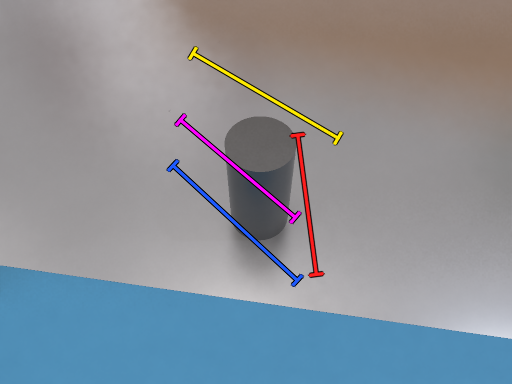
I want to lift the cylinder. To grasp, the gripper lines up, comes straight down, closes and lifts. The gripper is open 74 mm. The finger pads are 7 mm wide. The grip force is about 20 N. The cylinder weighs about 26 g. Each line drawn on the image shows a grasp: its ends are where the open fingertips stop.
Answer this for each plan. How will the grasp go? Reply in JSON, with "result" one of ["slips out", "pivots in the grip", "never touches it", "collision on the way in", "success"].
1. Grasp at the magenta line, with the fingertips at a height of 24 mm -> {"result": "success"}
